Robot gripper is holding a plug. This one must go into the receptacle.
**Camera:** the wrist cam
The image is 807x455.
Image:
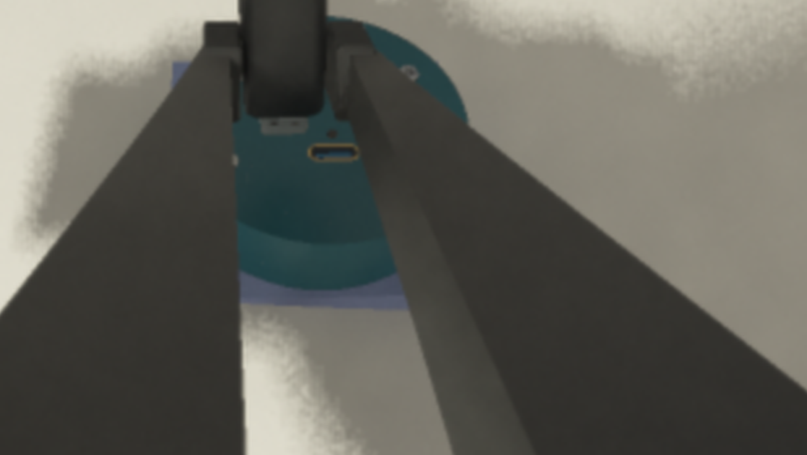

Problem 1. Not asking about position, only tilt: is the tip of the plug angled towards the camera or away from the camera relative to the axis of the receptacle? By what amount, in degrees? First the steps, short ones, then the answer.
If it were straight, the plug would be seen about 40° from end-on
It's seen about 38° from end-on
Its rear end leans 40 - 38 = 2° towards the camera, so its tip points away from the camera
Final answer: Away, 2°

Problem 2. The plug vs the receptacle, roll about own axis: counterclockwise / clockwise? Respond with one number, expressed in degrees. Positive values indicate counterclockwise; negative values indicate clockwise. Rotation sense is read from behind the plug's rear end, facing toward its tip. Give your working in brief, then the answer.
Across its tip, its midline runs from [261, 130] to [307, 128]
Matched to the receptacle, that would run from [261, 130] to [307, 128]
So it's rolled about 0°
Final answer: 0

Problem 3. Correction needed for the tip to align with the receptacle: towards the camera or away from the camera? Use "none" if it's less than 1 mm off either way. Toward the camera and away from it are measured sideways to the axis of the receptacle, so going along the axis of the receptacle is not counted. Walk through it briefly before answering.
Tip at [284, 129], receptacle at [333, 152]
Gap along the axis ≈ 8.5 mm
Pushed straight in, it lands at [281, 159]
Its miss has a component of 12.2 px towards the camera
Scale that way ≈ 4.24 px/mm
Offset = 12.2 / 4.24 = 2.9 mm
Final answer: Away

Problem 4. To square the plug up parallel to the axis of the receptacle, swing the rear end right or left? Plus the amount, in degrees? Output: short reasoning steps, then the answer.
Tip at [284, 129]
30 mm back along its center line: [282, 9]
If it were straight, that would be at [293, 5]
The difference has a component of 10.2 px left
At about 6.45 px/mm, that's 10.2 / 6.45 = 1.6 mm
Its rear end leans asin(1.6 / 30) = 3° that way, so its tip points right
Final answer: Right, 3°
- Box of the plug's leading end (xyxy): [261, 123, 307, 135]
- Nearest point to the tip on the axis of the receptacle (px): [338, 123]
